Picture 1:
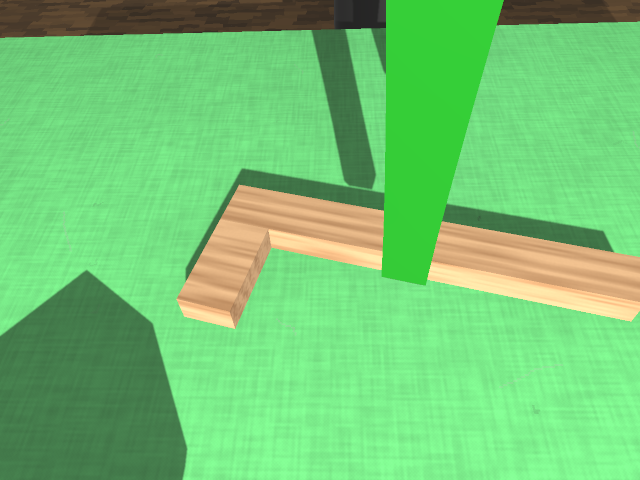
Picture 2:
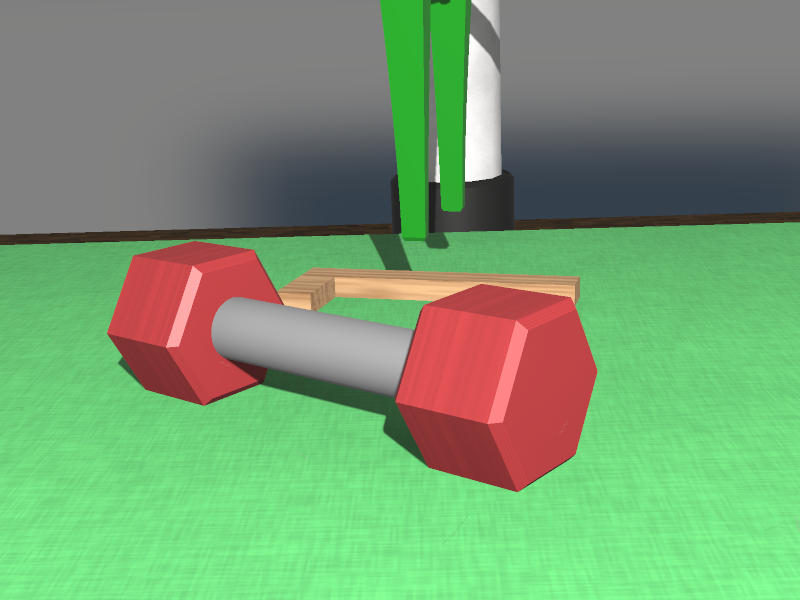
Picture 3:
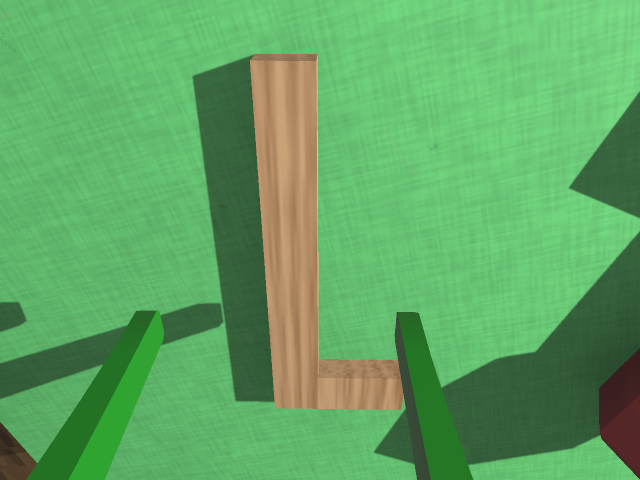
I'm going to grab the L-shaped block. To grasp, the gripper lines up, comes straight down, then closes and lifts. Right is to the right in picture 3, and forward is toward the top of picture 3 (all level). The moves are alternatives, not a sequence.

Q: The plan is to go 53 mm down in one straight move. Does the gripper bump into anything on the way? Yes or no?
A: Yes

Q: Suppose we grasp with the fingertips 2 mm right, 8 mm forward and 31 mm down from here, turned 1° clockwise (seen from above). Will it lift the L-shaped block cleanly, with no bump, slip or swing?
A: Yes.

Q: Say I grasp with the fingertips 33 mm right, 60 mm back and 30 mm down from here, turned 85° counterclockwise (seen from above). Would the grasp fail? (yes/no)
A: no

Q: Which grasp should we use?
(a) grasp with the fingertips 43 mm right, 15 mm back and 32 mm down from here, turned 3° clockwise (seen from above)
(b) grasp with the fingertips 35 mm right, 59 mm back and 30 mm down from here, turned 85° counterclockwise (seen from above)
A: (b)

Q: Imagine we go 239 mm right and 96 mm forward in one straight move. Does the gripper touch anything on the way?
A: Yes.

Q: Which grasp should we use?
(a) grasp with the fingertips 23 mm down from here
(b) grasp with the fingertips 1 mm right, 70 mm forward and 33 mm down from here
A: (b)

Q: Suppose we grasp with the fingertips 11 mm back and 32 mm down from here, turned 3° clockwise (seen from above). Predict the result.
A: It's held firmly, and lifts cleanly.

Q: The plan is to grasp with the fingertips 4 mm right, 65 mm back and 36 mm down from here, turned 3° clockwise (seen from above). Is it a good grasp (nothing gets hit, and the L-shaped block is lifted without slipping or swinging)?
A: No.

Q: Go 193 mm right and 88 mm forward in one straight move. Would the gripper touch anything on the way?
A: Yes.

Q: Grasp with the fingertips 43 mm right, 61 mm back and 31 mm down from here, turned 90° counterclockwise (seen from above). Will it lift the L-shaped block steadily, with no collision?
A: Yes.
